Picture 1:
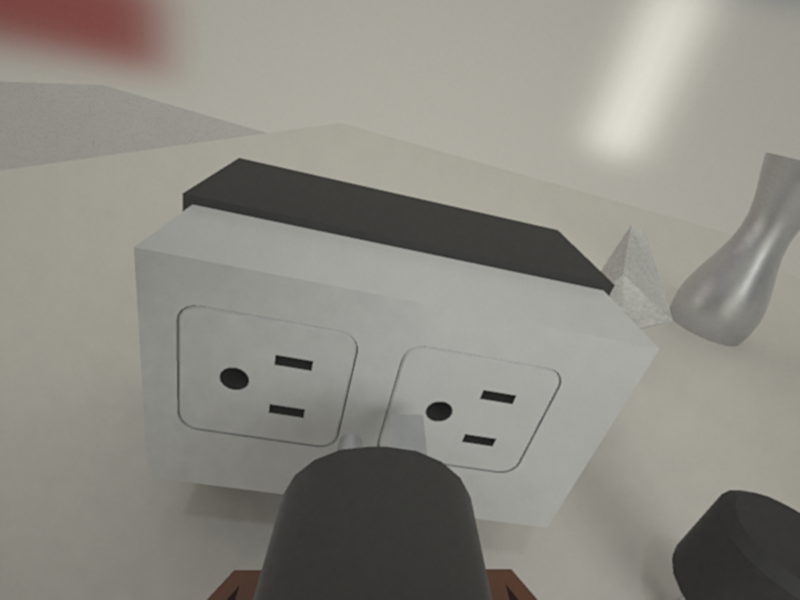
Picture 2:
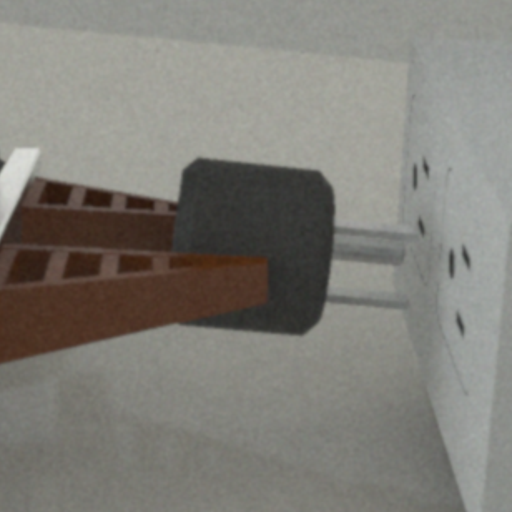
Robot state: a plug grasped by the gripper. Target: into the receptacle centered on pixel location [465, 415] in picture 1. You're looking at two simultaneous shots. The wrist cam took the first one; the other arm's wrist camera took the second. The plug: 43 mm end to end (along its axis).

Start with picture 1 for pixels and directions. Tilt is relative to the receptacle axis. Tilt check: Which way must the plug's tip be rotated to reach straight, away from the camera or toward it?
The tip must be rotated 6° toward the camera.
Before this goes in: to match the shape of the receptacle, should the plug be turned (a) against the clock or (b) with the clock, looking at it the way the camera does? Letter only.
b
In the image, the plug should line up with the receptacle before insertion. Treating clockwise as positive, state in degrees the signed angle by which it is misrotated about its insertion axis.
-11°
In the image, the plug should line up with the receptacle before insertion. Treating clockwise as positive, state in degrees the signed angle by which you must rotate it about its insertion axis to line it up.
+11°
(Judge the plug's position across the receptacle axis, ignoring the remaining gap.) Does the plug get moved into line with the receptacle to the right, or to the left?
right
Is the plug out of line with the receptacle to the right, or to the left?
left
